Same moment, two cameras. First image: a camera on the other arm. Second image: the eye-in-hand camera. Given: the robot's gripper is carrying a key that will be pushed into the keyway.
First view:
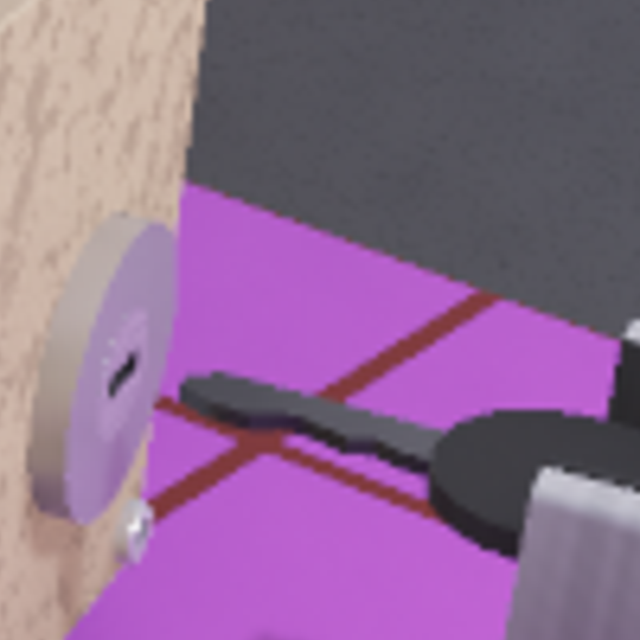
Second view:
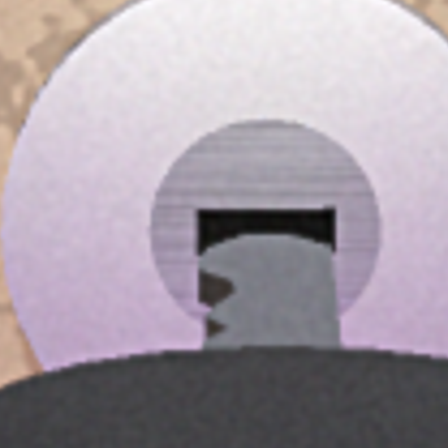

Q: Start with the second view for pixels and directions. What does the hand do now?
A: It's lined up and straight, so guide it straight in.

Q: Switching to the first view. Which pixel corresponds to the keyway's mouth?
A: [123, 373]

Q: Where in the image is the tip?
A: [183, 387]

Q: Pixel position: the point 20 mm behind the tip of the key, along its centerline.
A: [383, 440]

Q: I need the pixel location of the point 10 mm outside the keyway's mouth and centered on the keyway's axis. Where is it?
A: [221, 400]

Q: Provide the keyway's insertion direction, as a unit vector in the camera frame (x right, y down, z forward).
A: [-0.94, -0.27, 0.22]

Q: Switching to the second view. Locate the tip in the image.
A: [265, 250]

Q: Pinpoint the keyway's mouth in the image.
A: [265, 231]

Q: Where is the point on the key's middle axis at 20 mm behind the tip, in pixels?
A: [266, 347]

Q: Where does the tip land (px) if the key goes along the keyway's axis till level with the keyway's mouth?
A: [265, 225]

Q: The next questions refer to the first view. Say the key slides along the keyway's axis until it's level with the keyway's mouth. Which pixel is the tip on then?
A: [123, 370]
